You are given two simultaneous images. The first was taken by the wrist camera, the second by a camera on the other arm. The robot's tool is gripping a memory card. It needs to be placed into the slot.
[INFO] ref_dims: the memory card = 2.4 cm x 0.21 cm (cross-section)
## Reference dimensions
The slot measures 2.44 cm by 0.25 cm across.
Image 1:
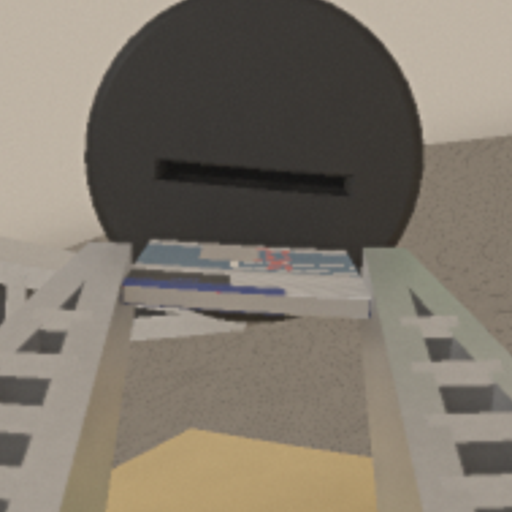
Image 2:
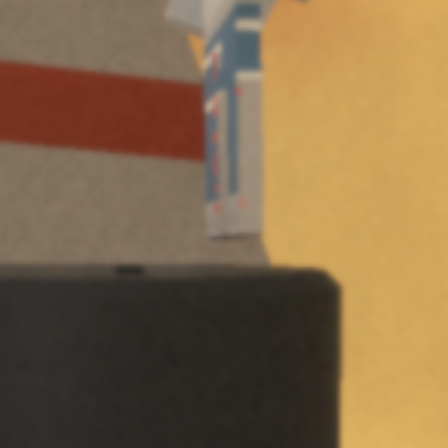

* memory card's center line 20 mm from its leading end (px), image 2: (229, 19)
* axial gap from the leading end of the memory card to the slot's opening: 3 mm
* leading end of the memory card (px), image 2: (232, 237)
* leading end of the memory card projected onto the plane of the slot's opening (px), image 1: (248, 251)
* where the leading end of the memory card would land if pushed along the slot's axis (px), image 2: (232, 269)
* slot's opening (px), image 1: (253, 179)
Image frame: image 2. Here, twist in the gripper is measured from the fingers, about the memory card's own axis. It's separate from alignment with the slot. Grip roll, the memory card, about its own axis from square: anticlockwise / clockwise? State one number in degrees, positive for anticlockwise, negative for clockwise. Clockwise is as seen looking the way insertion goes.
-2
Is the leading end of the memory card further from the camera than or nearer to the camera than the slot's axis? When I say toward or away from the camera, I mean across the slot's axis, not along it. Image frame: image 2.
further
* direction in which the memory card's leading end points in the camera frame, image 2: [0.01, 1.00, -0.07]
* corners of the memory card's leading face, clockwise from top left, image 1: (151, 239), (345, 251), (344, 267), (150, 256)
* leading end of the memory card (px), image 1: (247, 254)
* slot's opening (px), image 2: (132, 269)
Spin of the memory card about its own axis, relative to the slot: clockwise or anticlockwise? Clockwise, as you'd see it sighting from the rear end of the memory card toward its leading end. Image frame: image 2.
anticlockwise
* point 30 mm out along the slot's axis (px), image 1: (247, 204)
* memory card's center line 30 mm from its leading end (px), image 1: (246, 298)
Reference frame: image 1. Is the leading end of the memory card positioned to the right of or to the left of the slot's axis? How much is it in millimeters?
left, 1 mm
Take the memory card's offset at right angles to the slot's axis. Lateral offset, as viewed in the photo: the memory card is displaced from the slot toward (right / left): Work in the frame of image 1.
Left
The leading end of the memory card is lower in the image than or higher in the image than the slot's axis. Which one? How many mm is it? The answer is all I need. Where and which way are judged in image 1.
lower, 9 mm
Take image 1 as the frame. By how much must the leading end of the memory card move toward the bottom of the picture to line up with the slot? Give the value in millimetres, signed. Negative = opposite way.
-9
